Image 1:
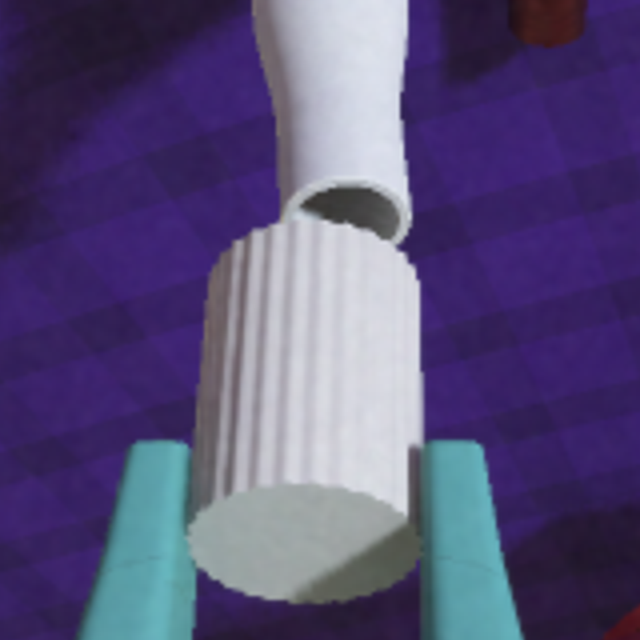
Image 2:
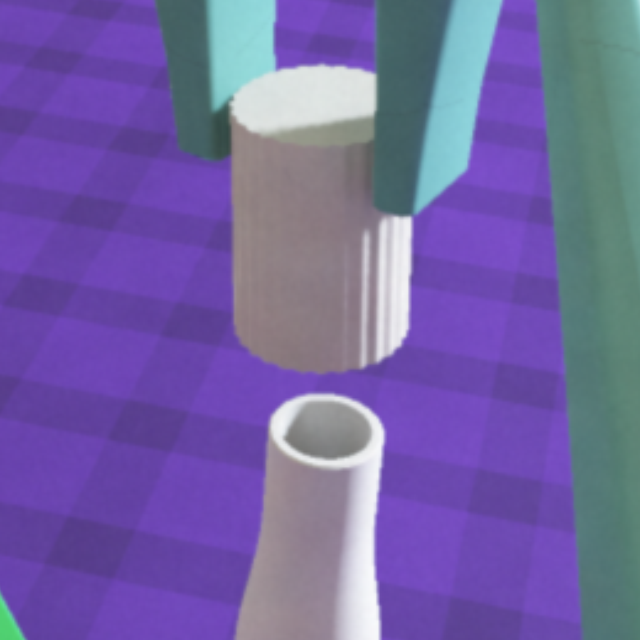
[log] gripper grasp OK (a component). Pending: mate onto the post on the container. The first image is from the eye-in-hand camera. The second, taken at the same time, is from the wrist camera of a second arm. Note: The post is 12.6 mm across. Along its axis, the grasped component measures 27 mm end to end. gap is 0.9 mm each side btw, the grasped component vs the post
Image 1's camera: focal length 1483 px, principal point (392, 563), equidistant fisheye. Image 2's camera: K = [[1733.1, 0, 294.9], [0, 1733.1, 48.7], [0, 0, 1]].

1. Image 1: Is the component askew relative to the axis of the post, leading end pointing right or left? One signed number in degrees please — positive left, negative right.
-4

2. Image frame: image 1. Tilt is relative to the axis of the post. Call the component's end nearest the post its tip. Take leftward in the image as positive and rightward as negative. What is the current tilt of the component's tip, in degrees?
-4°

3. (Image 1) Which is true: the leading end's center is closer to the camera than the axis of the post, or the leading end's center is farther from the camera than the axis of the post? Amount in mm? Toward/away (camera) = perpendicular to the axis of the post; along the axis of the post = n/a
3.0 mm closer

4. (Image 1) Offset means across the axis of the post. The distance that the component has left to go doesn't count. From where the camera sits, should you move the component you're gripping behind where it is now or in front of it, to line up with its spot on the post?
Behind
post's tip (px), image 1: (345, 223)
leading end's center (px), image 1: (314, 291)
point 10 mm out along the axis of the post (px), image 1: (351, 302)
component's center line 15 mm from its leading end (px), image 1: (308, 428)
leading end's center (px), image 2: (320, 323)
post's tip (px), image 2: (326, 429)
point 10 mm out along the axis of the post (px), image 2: (332, 354)
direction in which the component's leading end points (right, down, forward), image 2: [0.00, 0.91, 0.41]
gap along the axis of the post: 10.9 mm
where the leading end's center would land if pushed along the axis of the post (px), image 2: (313, 403)
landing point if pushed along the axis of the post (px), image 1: (309, 203)
